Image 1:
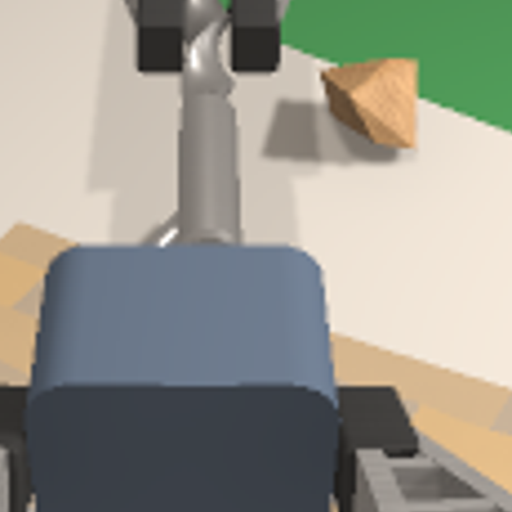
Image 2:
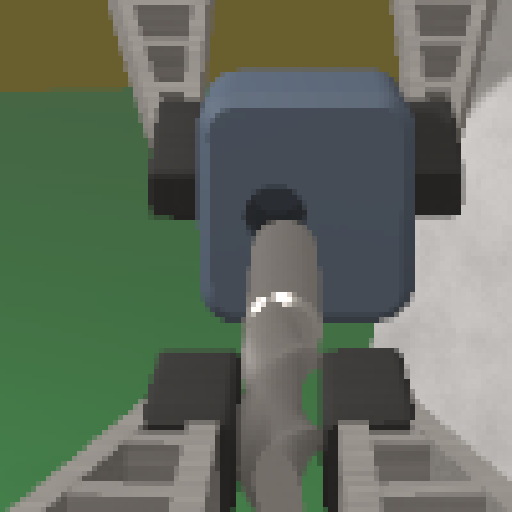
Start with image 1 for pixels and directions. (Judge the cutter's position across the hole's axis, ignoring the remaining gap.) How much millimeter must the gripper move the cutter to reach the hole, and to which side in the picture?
1.6 mm to the right
